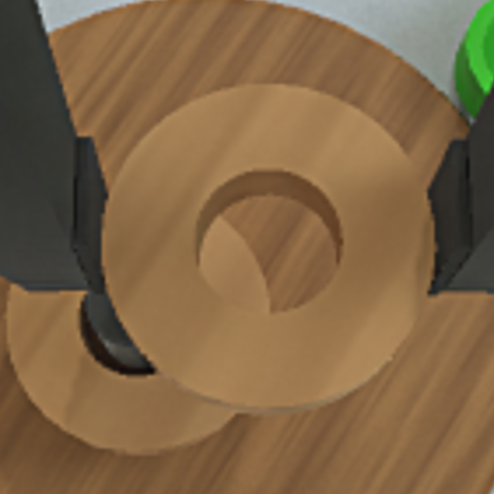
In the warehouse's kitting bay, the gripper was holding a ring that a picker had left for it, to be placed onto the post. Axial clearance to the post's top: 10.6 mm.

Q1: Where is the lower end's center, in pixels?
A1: [268, 261]
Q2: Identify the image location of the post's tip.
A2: [129, 301]
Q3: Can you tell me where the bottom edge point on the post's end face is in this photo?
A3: [129, 340]
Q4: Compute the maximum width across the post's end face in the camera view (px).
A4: 79 px
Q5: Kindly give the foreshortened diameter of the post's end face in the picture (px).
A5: 76 px
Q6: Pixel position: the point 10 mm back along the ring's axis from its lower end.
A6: [268, 241]
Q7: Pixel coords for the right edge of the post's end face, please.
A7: [169, 301]
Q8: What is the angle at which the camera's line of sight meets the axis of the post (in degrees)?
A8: 12°
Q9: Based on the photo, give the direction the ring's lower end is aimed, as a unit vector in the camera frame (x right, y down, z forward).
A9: [0.04, 0.05, 1.00]
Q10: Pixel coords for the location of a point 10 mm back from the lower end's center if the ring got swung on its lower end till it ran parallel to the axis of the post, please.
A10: [271, 241]
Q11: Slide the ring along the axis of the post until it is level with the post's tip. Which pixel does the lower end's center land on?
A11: [265, 279]
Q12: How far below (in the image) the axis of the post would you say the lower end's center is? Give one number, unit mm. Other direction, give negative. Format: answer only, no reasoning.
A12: -3
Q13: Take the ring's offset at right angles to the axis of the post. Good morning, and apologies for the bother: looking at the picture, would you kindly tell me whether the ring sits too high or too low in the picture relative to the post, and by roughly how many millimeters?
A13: Too high, by 3 mm
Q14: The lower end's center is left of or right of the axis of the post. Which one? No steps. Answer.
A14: Right
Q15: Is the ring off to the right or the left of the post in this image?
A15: The right
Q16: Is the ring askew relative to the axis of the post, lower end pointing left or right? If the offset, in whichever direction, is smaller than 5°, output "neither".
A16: neither
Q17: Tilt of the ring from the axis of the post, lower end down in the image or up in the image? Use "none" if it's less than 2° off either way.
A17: none
